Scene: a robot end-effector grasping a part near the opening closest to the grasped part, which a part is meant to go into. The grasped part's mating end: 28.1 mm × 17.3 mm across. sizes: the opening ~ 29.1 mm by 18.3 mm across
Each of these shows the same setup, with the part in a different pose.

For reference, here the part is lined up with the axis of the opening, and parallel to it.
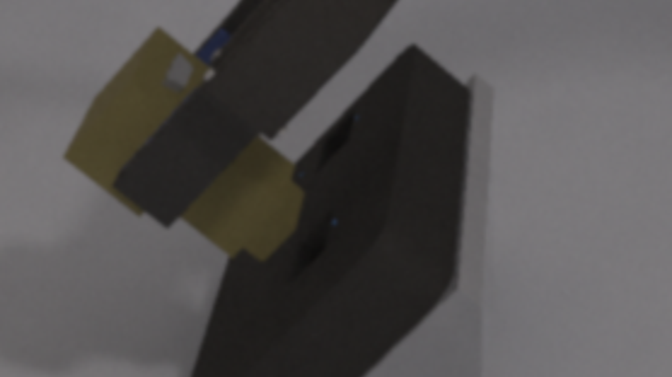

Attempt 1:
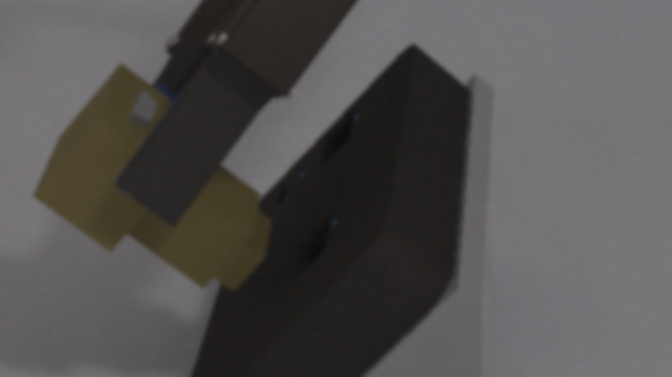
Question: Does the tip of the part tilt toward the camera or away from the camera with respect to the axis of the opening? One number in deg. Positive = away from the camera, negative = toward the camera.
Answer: +1

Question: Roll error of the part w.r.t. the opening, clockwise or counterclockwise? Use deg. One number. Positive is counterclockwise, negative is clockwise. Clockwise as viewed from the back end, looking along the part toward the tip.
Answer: +2

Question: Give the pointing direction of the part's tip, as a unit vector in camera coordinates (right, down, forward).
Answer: [0.77, 0.60, 0.22]

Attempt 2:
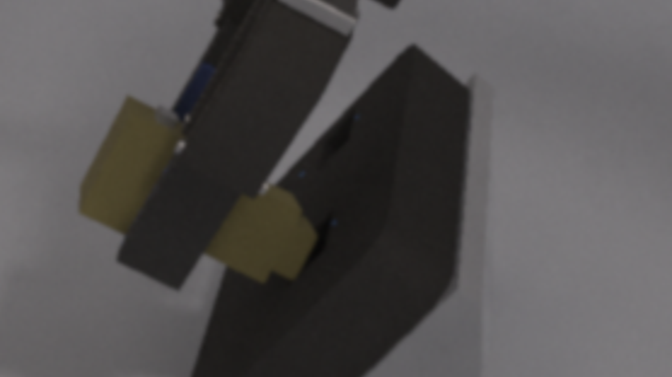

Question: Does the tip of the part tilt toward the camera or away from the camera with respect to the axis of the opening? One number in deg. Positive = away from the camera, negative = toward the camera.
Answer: -1

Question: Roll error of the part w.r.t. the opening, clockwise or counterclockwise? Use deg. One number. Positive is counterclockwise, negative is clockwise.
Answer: +21

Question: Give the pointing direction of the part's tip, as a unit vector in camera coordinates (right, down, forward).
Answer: [0.87, 0.45, 0.19]

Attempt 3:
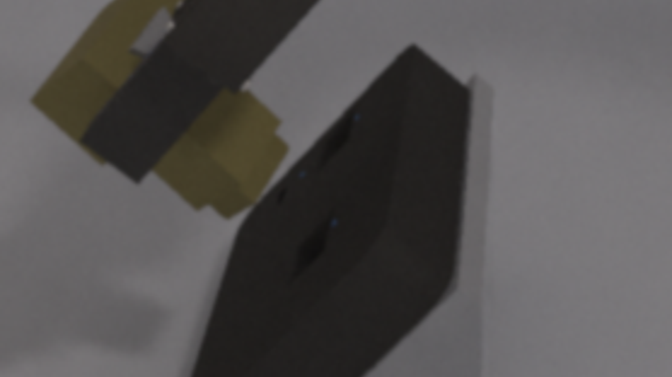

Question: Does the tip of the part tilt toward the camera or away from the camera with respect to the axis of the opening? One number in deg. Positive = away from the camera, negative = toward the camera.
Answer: +2

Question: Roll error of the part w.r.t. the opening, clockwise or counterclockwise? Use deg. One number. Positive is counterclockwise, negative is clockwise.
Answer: -27

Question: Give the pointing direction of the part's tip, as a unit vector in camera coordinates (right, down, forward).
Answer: [0.71, 0.67, 0.22]

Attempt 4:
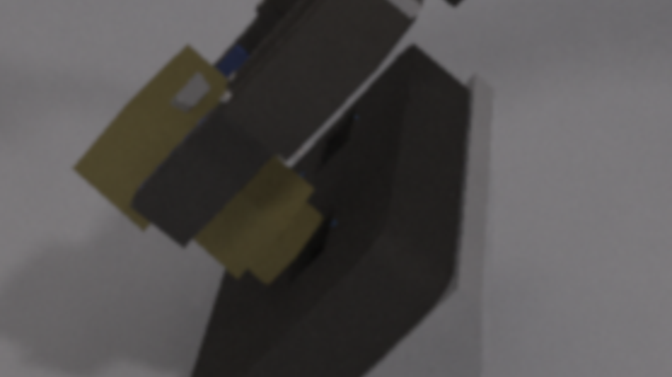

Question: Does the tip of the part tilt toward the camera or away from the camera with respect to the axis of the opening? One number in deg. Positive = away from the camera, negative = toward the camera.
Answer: -9

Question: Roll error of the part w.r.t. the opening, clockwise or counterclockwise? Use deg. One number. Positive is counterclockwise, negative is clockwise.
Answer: -9

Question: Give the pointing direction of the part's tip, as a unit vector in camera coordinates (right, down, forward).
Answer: [0.75, 0.67, 0.04]

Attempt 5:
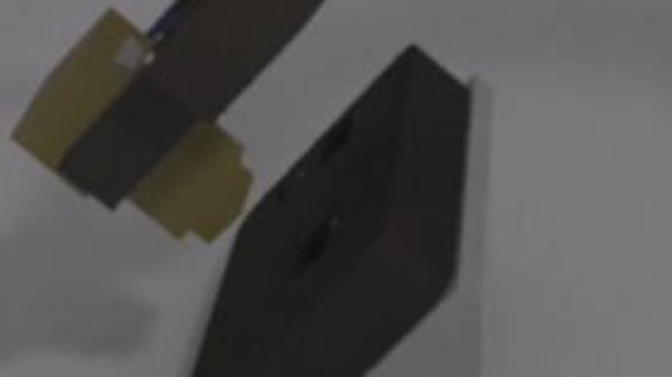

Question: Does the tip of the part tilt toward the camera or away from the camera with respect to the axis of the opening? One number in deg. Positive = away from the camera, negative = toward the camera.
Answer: +1

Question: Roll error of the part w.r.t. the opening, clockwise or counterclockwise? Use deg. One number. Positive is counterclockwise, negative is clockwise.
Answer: -2

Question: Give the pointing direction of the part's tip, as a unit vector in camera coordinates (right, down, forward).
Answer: [0.75, 0.63, 0.21]

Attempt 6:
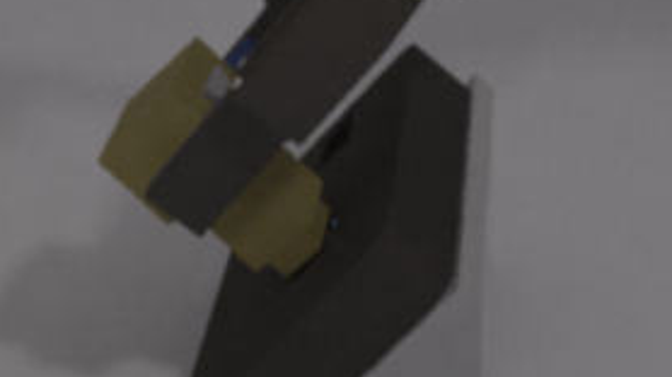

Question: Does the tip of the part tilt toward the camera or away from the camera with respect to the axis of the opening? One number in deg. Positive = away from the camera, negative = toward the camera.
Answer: +1

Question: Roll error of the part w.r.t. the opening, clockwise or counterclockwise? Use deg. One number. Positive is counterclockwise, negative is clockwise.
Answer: 0

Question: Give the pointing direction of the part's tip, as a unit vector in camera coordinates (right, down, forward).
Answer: [0.71, 0.67, 0.21]

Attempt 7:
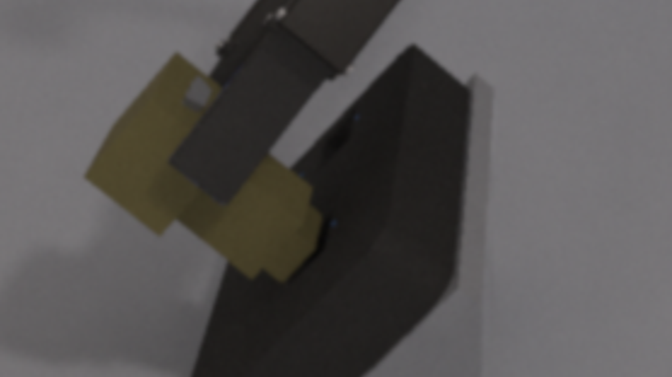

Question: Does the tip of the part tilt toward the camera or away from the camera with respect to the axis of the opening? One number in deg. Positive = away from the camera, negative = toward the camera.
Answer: -2

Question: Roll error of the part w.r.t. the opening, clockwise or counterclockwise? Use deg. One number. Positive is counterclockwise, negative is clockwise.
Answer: +3

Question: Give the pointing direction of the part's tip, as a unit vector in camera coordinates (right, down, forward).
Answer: [0.76, 0.63, 0.16]
